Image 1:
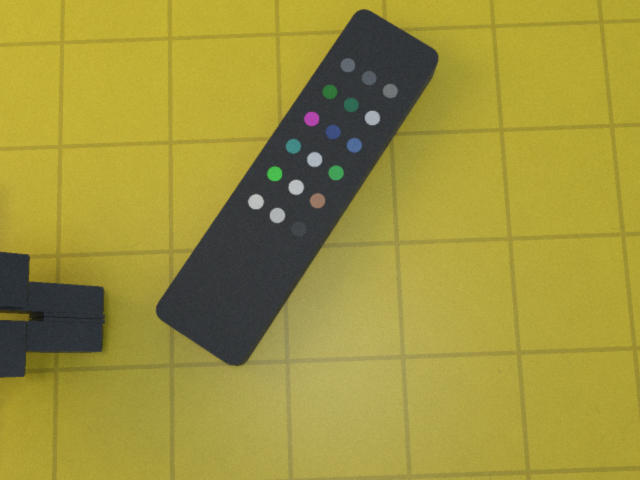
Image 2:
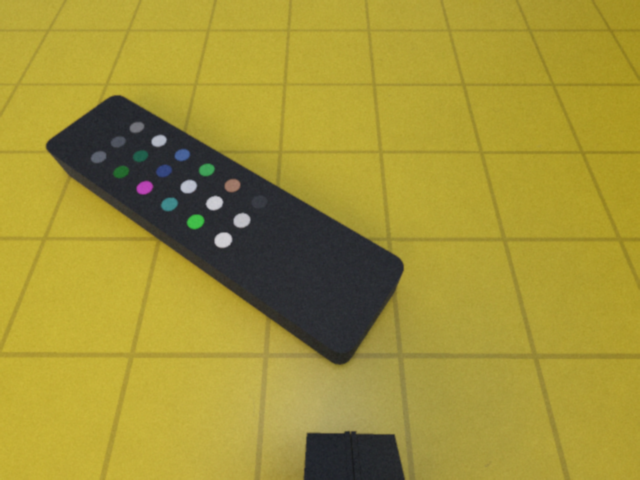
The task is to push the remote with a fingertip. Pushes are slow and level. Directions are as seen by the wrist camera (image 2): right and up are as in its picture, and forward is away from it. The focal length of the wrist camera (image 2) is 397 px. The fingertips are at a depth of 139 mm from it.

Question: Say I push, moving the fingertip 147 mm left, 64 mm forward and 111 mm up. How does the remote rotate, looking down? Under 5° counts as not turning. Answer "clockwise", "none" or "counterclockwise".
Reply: none

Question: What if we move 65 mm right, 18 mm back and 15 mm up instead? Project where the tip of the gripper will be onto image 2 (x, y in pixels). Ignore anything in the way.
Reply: (566, 427)

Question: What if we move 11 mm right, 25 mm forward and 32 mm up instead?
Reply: (371, 338)
